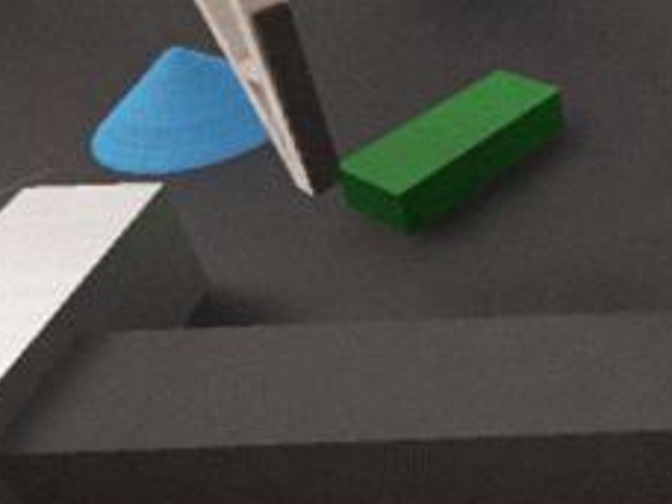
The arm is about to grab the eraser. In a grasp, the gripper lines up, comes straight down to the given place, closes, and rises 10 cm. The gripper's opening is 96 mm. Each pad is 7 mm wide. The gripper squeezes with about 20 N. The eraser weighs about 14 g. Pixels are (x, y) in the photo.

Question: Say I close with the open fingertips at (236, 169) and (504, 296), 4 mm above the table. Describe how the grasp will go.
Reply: The fingers miss it, and close on air.
